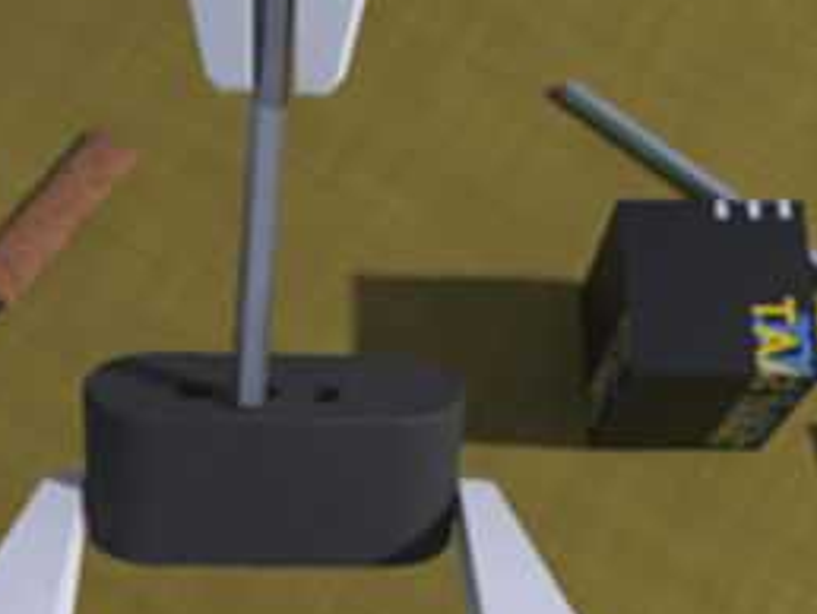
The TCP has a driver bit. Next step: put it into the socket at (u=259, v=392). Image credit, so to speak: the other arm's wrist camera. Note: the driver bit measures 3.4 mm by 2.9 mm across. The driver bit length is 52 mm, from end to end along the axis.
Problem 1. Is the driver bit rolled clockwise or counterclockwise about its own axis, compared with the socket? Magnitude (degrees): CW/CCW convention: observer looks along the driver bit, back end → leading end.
Can't tell exactly from this view: probably between 20° clockwise and 21° counterclockwise. I'd look again from closer, or from another side.

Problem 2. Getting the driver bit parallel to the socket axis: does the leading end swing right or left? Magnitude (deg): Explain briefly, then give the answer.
Leading end at [247, 401]
30 mm back along its center line: [270, 73]
If it were straight, that would be at [252, 79]
The difference has a component of 18.2 px right
At about 11.93 px/mm, that's 18.2 / 11.93 = 1.5 mm
Its back end leans asin(1.5 / 30) = 3° that way, so its leading end points left
Answer: 3° right

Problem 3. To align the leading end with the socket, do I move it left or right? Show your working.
Leading end at [247, 401], socket at [259, 392]
Gap along the axis ≈ 0.2 mm
Pushed straight in, it lands at [247, 404]
Its miss has a component of 11.8 px left
Scale that way ≈ 10.73 px/mm
Offset = 11.8 / 10.73 = 1.1 mm
Answer: Right

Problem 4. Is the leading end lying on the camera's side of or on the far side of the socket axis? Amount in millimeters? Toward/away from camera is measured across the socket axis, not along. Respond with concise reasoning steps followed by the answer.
Leading end at [247, 401], socket at [259, 392]
Gap along the axis ≈ 0.2 mm
Pushed straight in, it lands at [247, 404]
Its miss has a component of 11.9 px towards the camera
Scale that way ≈ 4.72 px/mm
Offset = 11.9 / 4.72 = 2.5 mm
Answer: 2.5 mm to the camera's side

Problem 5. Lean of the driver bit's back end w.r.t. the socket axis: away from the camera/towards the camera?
Away

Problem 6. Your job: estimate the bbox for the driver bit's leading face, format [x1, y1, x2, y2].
[229, 395, 264, 407]

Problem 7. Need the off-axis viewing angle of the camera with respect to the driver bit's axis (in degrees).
69

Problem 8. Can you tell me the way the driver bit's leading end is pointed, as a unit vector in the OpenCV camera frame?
[-0.10, 0.92, 0.38]
